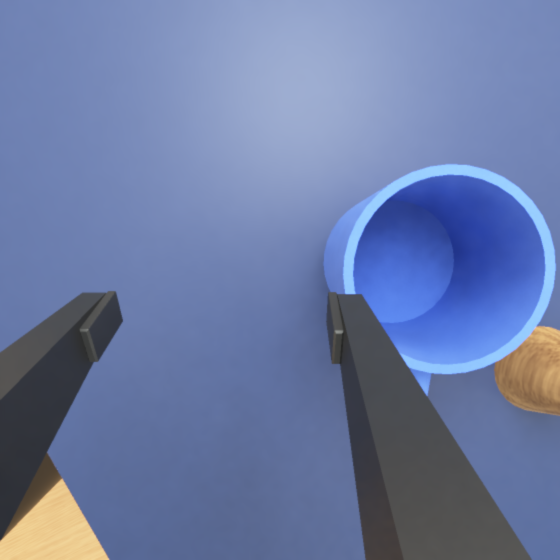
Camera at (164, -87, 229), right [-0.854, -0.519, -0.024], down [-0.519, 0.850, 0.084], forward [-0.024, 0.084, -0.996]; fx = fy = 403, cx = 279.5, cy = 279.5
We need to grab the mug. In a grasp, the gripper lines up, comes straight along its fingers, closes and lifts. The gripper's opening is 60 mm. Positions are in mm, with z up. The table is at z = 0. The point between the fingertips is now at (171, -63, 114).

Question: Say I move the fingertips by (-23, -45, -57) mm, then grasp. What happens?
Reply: It's held firmly, and lifts cleanly.

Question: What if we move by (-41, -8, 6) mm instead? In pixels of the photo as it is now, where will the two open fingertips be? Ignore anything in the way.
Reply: (254, 360) and (473, 362)

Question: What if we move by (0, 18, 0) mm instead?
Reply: (90, 357) and (294, 359)

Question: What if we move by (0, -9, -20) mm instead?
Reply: (158, 274) and (335, 275)

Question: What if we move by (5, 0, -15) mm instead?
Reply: (127, 291) and (310, 292)

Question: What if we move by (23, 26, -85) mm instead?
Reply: (127, 301) and (245, 301)

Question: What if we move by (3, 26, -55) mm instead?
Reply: (138, 334) and (277, 335)

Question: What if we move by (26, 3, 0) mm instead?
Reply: (38, 268) and (245, 269)
